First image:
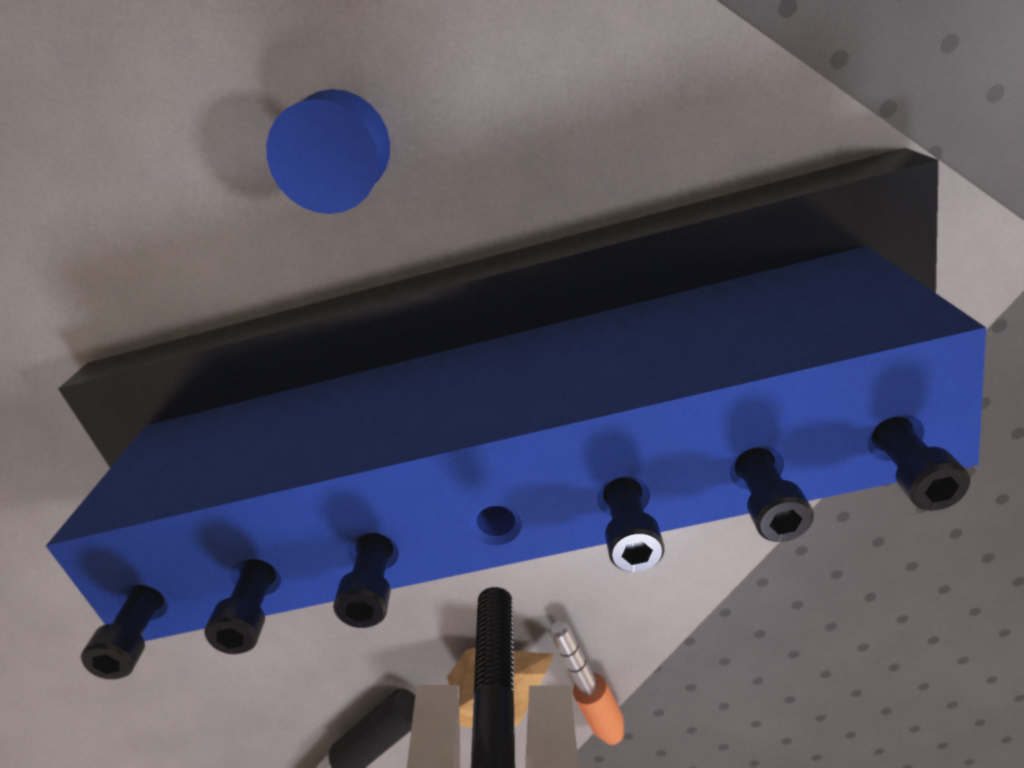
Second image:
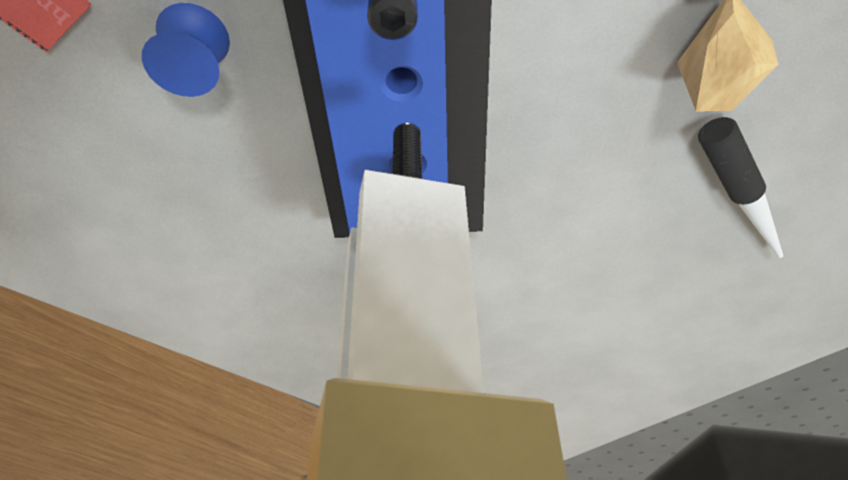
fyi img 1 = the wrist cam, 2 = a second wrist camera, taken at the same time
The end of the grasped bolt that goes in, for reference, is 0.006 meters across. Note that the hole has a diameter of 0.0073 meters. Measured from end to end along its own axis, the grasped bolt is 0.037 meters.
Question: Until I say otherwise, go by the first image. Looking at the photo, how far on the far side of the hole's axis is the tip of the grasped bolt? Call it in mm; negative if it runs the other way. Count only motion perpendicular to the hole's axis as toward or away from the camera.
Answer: 1.2

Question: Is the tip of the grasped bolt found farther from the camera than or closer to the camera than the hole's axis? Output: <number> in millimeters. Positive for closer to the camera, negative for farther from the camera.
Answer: -1.2
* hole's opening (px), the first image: (495, 525)
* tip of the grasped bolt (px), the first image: (495, 599)
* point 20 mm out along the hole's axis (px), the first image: (494, 605)
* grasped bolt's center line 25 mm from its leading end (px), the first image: (493, 735)
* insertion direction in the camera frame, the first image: [-0.01, -0.48, 0.88]
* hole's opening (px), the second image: (401, 83)
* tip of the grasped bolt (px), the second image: (407, 133)
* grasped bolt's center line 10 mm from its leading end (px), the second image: (407, 165)
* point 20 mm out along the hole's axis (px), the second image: (401, 140)
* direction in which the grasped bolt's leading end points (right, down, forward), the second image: [-0.02, -0.74, 0.68]
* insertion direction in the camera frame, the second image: [-0.02, -0.74, 0.68]
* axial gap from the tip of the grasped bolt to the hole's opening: 17.4 mm
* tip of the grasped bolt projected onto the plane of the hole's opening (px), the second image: (406, 84)
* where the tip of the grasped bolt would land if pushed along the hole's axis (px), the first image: (495, 530)
